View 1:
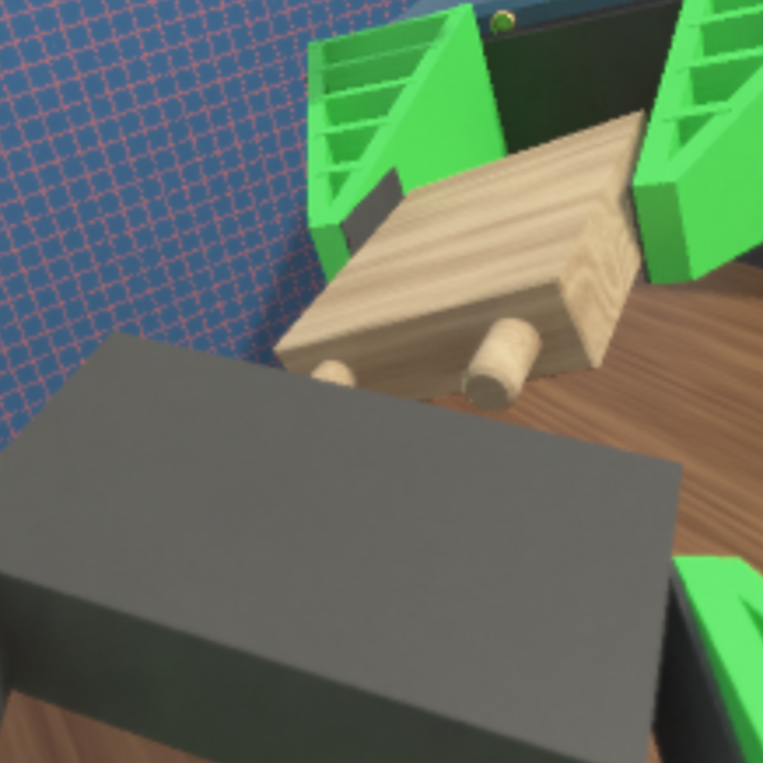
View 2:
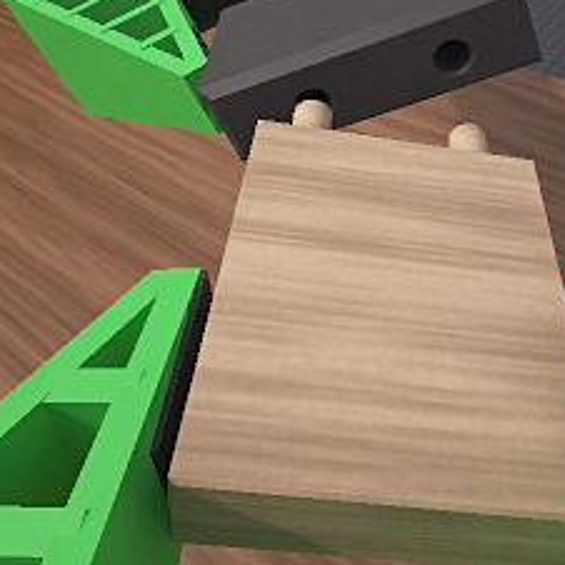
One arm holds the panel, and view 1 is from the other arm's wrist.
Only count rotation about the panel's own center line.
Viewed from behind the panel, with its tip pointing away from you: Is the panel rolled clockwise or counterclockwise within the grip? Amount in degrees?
Clockwise, 10°
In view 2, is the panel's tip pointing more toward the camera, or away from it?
Away
